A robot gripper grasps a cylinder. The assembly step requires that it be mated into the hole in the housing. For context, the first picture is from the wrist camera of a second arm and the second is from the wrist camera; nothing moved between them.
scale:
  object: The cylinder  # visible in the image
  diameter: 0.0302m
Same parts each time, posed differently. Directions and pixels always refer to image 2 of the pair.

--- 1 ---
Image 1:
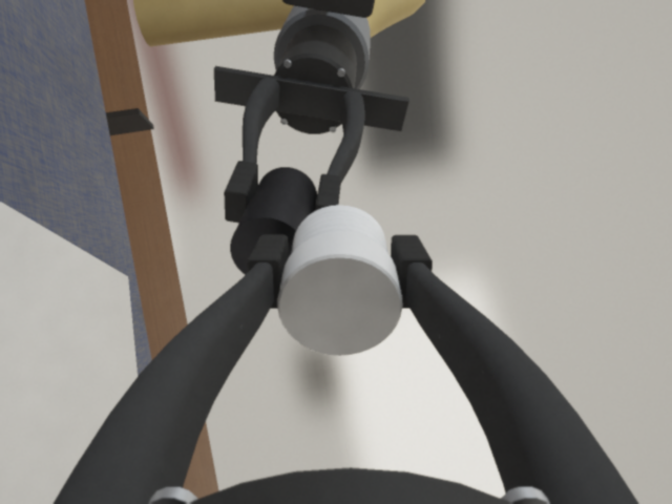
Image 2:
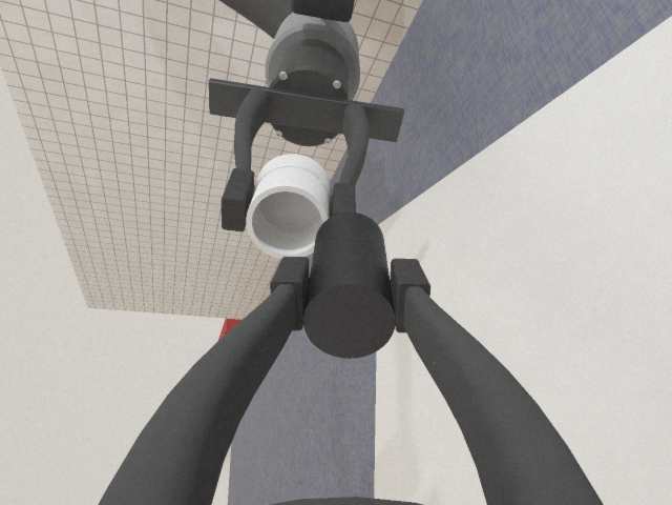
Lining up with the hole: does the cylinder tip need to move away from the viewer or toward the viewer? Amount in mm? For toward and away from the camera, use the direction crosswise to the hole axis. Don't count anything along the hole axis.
5.9 mm toward
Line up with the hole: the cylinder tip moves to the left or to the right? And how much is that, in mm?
27.6 mm left
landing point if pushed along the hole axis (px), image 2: [349, 240]

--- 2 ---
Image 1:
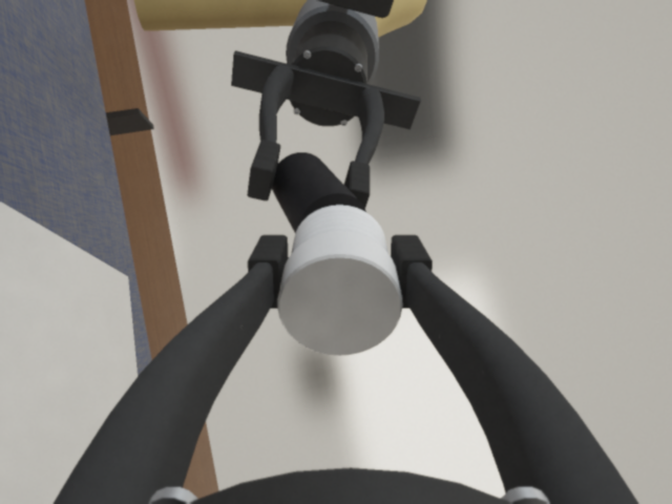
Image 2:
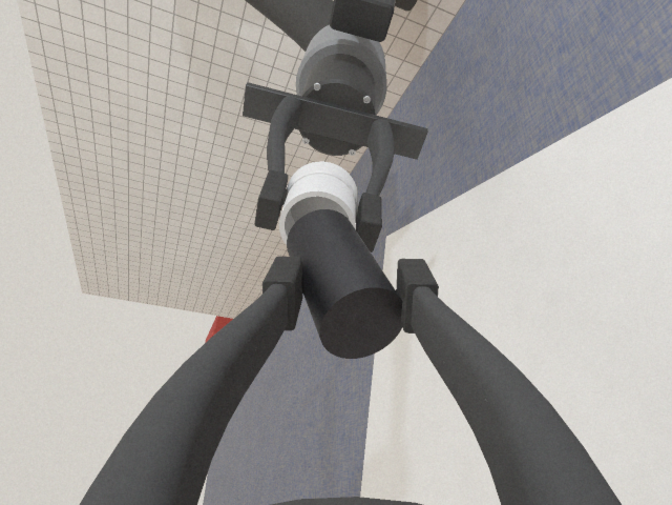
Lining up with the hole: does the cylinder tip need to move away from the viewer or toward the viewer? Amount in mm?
1.0 mm away
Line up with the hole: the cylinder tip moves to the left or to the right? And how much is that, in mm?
2.4 mm left
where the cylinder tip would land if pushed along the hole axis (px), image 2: [322, 226]

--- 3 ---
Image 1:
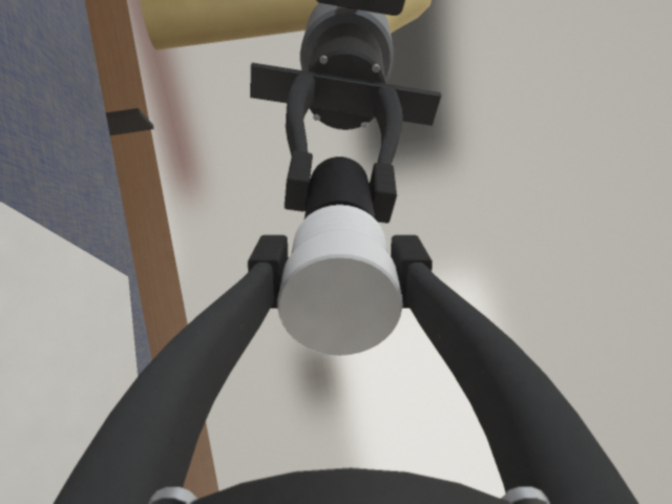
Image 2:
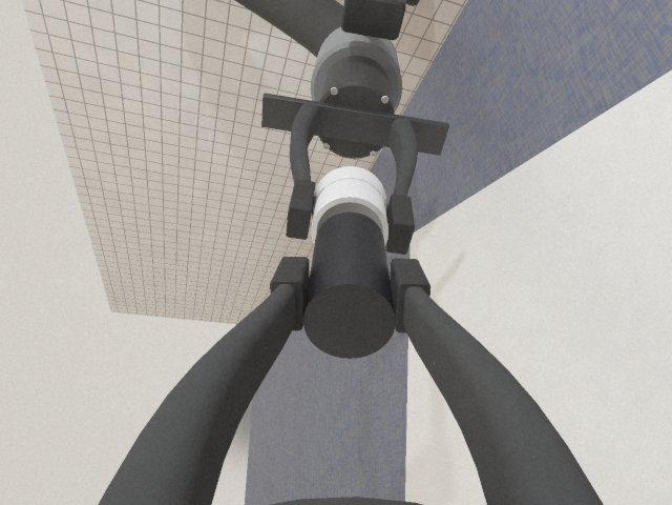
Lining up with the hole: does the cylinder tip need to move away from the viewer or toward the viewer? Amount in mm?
0.0 mm
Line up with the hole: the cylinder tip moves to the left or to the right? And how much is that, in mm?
0.0 mm
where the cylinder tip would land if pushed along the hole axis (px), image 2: [349, 233]

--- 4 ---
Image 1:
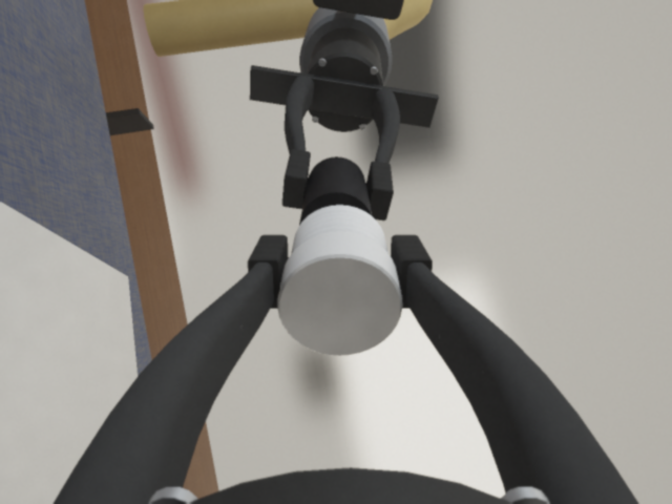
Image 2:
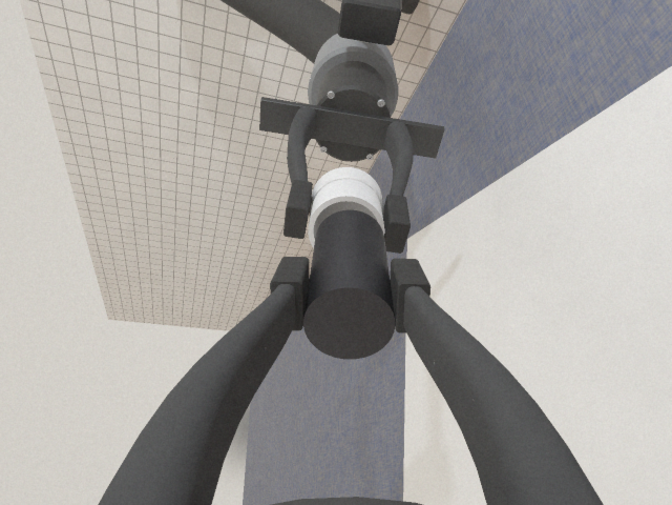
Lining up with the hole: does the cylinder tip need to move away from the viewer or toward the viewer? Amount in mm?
1.8 mm away
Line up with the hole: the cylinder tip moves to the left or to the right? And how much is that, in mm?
1.6 mm left
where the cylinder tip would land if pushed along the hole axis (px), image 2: [349, 228]

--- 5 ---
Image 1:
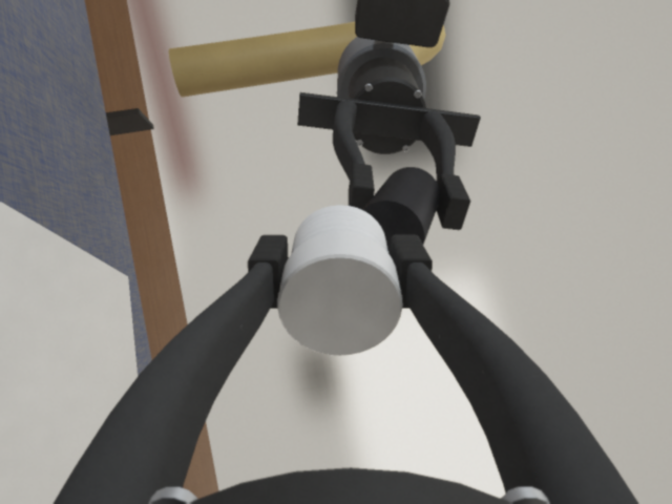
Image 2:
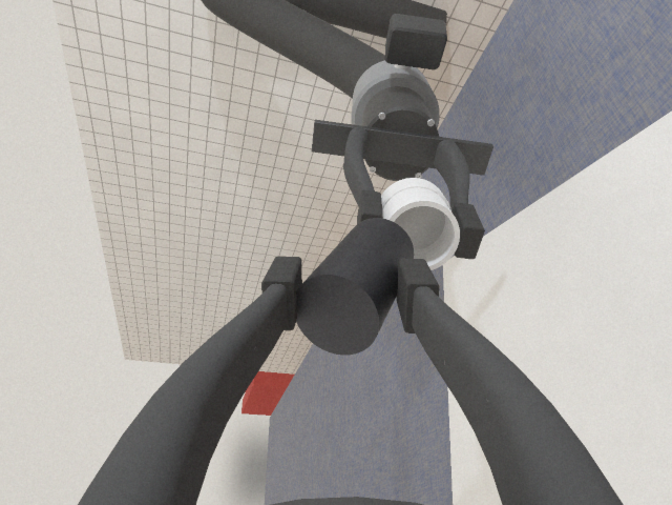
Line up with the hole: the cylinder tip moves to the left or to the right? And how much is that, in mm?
19.6 mm right
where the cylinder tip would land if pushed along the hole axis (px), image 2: [377, 237]
